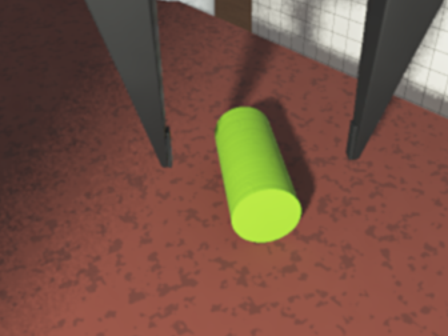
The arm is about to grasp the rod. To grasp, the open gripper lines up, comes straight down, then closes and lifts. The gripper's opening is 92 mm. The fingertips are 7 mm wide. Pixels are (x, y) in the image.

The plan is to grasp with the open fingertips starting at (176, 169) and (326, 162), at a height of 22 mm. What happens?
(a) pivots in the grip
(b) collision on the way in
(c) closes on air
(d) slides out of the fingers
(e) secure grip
e
